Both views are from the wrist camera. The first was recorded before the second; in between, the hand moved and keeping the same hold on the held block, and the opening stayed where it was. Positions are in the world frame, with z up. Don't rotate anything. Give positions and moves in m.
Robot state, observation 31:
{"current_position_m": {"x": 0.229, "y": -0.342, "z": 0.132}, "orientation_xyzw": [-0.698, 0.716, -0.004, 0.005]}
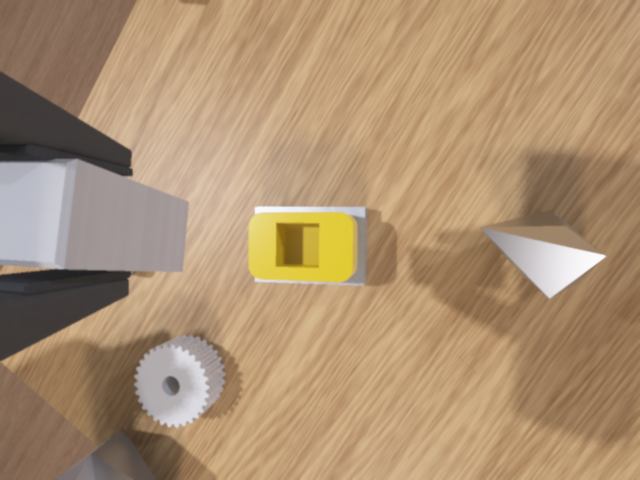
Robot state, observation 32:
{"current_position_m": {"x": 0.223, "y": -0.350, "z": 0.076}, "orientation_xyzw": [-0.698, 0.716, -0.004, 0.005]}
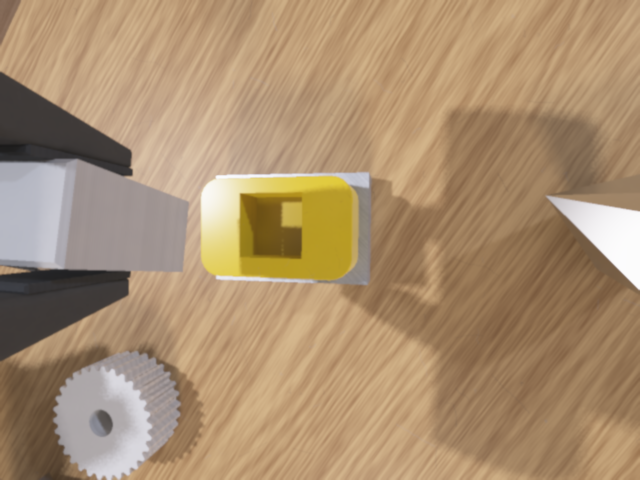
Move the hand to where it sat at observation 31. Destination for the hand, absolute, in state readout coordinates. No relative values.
{"x": 0.229, "y": -0.342, "z": 0.132}
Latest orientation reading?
[-0.698, 0.716, -0.004, 0.005]
